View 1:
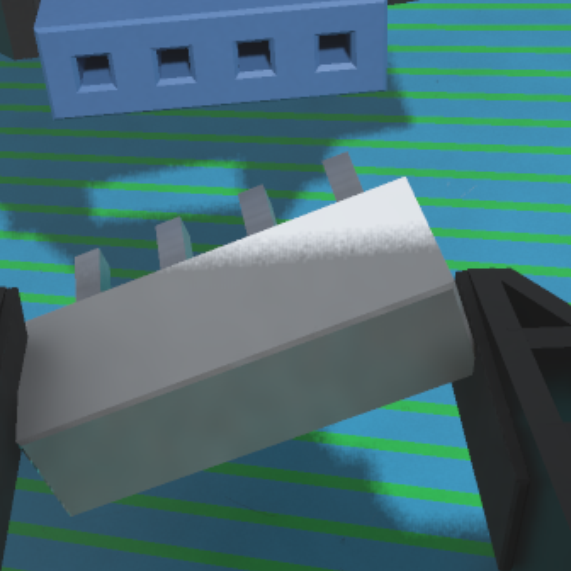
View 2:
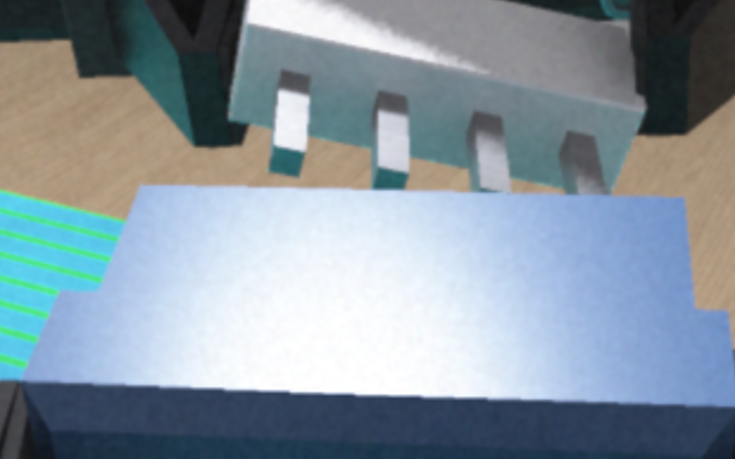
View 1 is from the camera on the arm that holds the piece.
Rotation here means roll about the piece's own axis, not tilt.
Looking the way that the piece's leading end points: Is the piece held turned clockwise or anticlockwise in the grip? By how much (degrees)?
19 deg anticlockwise
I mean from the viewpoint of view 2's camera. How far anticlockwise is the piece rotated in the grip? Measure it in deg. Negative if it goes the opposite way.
-19
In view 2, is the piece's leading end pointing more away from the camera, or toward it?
toward
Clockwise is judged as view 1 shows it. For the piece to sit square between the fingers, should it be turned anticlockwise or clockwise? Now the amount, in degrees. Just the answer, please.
19 deg clockwise
